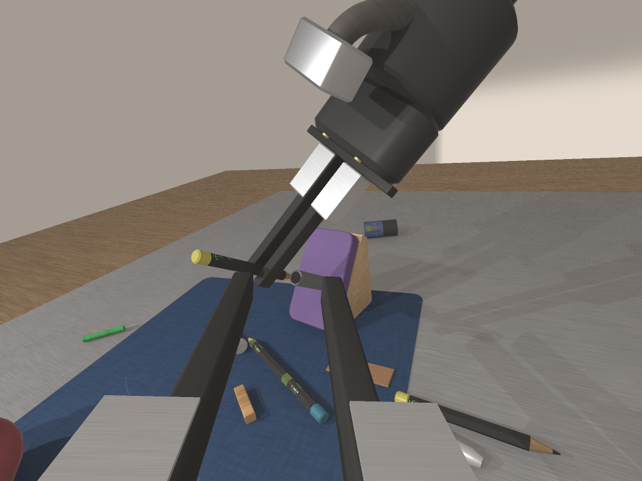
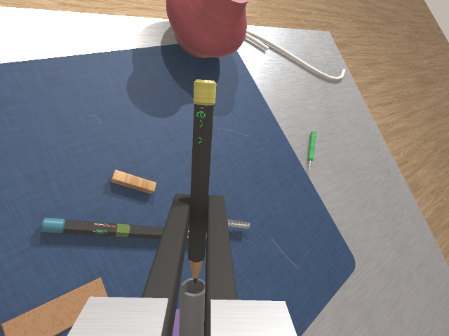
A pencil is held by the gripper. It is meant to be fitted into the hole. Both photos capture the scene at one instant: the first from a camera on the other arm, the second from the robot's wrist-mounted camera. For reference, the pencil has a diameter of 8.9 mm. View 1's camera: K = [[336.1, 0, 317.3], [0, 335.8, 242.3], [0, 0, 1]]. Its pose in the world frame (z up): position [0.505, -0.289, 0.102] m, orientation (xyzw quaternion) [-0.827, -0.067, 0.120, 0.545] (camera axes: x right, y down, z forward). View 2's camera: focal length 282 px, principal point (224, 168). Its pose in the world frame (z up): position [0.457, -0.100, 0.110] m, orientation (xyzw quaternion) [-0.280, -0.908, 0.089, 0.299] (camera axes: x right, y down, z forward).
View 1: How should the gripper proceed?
Move the pencil 0.7 mm closer to the camera. Then push it straight in.
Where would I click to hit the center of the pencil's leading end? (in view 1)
(293, 277)
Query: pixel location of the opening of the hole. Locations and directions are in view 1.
(295, 277)
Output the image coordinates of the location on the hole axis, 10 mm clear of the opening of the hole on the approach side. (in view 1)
(287, 275)
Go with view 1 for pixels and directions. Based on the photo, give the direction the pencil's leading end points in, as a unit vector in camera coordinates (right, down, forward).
[0.56, 0.22, 0.80]
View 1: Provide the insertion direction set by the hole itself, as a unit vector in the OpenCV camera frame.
[0.56, 0.22, 0.80]
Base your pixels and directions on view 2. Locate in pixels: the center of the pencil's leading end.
(195, 283)
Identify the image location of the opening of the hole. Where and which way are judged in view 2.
(194, 286)
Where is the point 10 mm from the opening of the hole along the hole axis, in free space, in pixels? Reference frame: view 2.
(195, 268)
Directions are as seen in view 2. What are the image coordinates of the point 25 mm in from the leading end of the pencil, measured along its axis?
(197, 237)
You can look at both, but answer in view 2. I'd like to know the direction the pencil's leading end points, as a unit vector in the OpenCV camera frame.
[-0.07, 0.96, 0.27]
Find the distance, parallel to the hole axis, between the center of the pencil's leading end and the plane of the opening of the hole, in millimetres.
1.2 mm
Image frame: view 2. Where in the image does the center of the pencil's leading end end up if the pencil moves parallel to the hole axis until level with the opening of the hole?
(195, 285)
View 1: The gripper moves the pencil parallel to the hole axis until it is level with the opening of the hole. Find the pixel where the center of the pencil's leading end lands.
(294, 277)
